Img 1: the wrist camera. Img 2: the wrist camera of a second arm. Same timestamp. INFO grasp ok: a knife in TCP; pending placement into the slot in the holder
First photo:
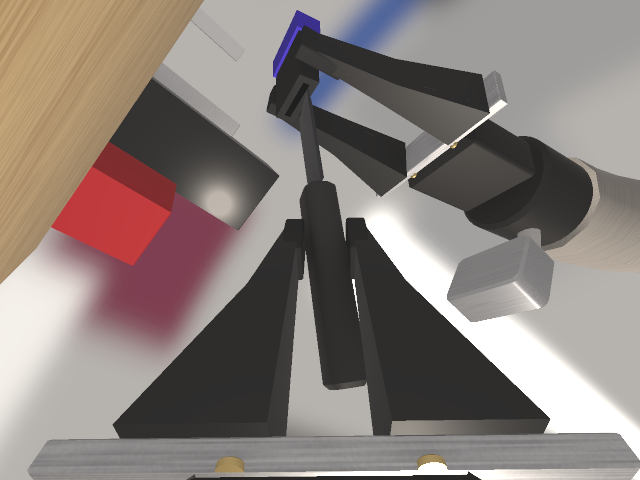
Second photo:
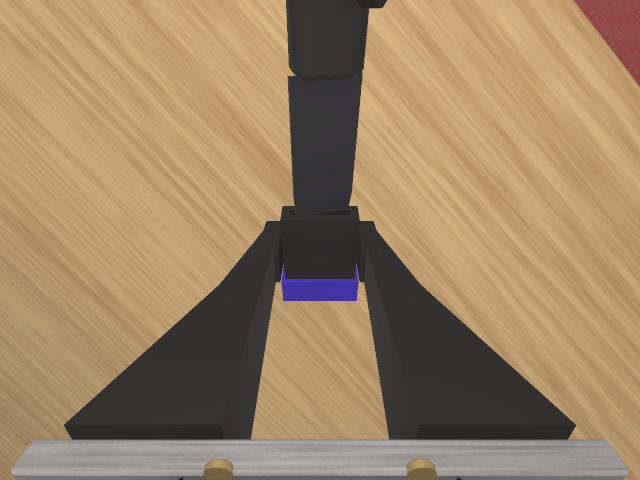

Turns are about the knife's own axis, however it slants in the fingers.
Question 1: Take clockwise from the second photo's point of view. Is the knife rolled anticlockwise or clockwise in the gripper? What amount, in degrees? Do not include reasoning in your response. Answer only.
15 deg clockwise

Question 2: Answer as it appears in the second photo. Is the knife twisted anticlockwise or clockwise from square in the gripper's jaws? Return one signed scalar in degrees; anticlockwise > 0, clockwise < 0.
-15

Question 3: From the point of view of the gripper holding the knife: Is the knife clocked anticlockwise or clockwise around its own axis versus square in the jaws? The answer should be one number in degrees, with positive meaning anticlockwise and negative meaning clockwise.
-15

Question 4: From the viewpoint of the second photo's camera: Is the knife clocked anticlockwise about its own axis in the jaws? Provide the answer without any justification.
no
